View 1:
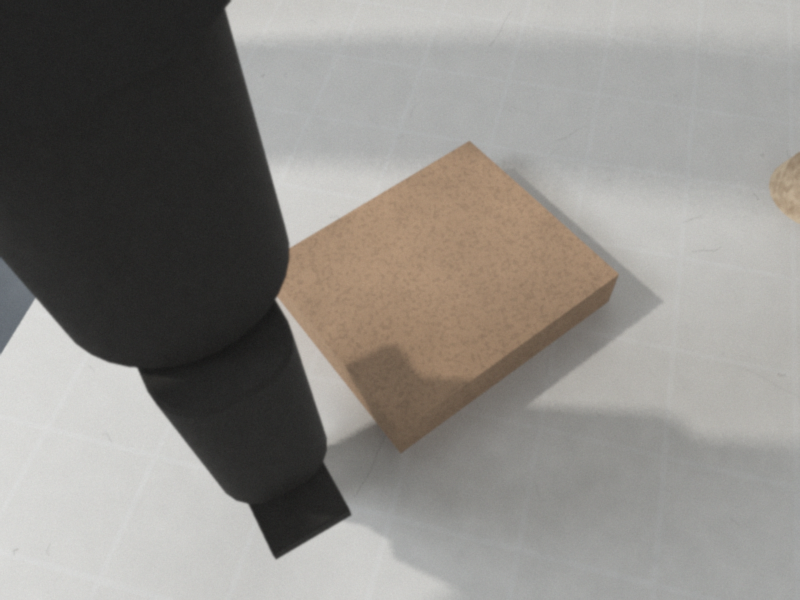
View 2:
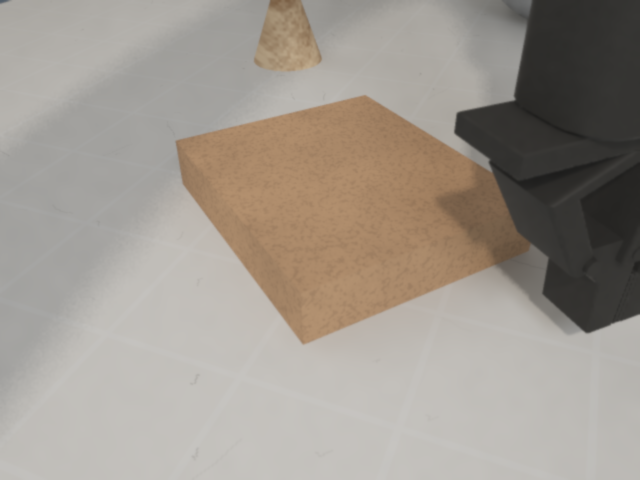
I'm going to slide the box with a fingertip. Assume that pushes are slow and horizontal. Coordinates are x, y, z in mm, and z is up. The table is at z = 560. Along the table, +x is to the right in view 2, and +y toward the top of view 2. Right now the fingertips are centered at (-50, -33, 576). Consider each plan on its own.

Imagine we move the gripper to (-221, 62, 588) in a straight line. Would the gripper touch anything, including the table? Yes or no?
Yes

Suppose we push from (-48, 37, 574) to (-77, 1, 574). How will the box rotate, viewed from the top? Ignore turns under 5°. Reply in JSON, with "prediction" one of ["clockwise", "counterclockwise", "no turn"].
{"prediction": "clockwise"}

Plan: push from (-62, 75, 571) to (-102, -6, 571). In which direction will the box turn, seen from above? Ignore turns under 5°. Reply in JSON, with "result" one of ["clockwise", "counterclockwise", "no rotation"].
{"result": "clockwise"}

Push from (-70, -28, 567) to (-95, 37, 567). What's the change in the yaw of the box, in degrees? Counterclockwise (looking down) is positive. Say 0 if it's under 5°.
13

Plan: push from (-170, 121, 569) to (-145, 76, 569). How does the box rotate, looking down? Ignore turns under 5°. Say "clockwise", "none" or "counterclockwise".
none

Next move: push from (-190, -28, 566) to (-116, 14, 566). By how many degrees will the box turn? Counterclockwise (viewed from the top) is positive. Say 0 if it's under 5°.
22
